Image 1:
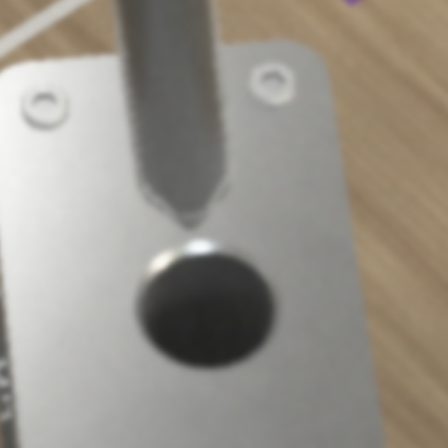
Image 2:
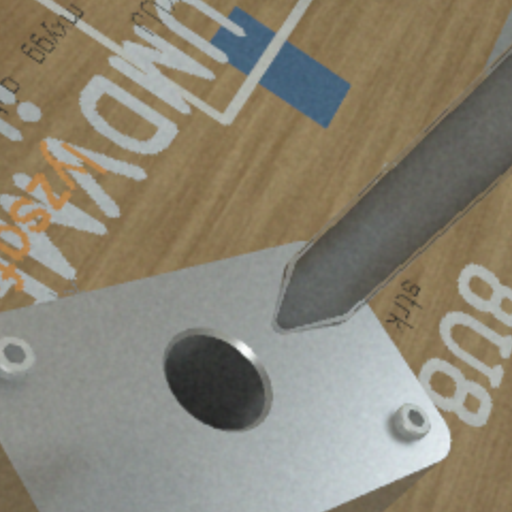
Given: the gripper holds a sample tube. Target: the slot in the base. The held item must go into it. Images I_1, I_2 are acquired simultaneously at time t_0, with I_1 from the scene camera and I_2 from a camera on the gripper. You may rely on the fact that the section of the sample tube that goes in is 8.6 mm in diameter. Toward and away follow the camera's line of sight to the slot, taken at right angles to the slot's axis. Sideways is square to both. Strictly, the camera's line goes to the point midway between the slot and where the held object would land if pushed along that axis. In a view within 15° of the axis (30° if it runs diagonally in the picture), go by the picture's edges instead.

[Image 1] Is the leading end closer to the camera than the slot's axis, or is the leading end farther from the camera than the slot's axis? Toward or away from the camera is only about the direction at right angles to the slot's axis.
farther
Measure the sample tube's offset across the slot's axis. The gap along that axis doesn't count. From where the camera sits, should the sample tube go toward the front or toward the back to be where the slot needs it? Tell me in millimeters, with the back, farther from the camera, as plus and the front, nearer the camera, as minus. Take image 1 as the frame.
-1.0 mm
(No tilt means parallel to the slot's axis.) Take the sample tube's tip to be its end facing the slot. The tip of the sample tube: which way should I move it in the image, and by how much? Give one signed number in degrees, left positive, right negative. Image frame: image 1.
4°
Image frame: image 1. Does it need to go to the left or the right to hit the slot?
right
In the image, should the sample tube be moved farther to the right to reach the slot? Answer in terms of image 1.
Yes
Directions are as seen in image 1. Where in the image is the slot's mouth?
[208, 305]
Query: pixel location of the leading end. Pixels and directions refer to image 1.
[190, 219]
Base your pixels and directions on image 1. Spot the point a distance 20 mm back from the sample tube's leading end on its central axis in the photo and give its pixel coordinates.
[174, 92]
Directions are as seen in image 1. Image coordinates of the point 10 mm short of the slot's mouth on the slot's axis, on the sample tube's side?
[209, 250]
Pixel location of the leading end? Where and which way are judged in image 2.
[280, 325]
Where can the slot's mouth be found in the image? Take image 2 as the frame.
[218, 378]
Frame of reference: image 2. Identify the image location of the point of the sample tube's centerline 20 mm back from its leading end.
[388, 225]
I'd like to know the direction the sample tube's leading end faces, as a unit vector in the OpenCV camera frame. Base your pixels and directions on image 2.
[-0.60, 0.52, 0.61]
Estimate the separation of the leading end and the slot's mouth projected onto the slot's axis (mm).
13.4
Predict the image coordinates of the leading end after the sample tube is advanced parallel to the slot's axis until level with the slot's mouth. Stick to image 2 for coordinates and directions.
[217, 393]
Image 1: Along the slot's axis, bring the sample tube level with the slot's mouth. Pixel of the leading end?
[189, 295]
